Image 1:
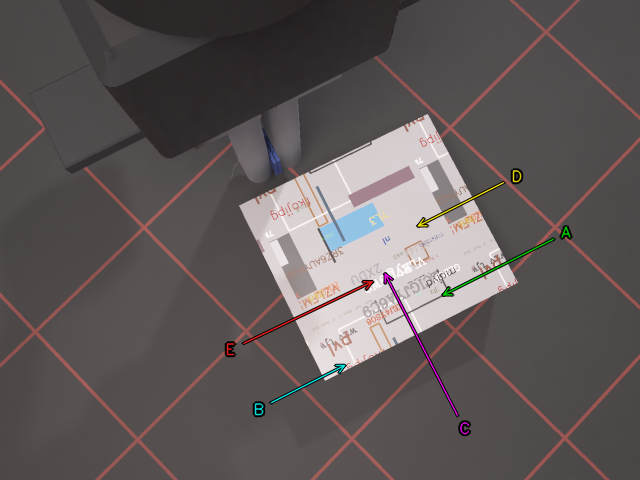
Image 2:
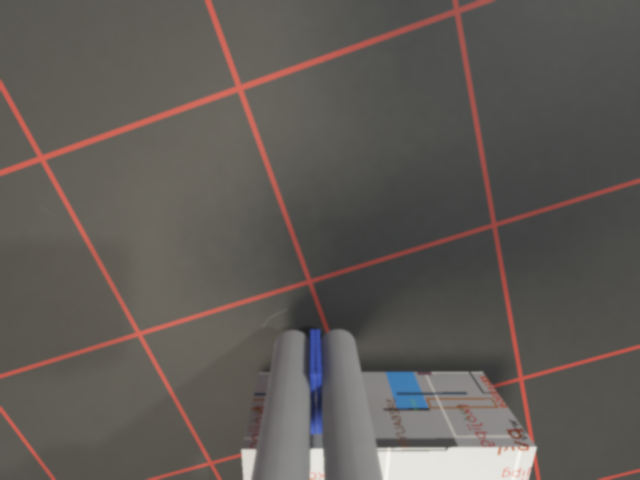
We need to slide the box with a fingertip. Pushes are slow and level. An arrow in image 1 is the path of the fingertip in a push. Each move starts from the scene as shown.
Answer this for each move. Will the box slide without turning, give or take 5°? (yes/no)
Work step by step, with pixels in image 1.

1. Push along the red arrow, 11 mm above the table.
Center of mass: (374, 248)
Path: (243, 343) to (371, 281)
Looking along the push, its line passes 11 mm right of the center of mass.
Pushing on the right turns it counterclockwise.
Answer: no

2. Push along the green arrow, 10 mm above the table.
Center of mass: (374, 248)
Path: (553, 239) to (443, 294)
Looking along the push, its line passes 28 mm left of the center of mass.
Pushing on the left turns it clockwise.
Answer: no
